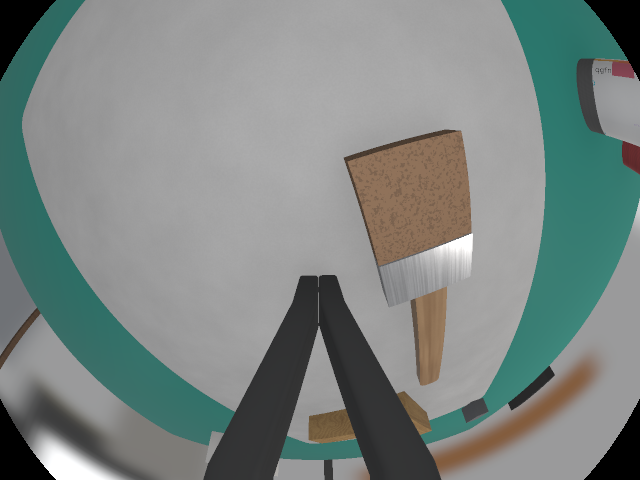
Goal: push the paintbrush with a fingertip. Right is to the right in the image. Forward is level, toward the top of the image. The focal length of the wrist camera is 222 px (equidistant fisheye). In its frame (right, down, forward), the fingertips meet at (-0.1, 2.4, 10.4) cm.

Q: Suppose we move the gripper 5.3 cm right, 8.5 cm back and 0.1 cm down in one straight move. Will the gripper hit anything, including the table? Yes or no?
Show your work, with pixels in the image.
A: Path of the gripper's tip: (318, 290) to (387, 368)
Height above the table: 0.6 cm to 0.5 cm
Nothing is in the way.
Answer: No
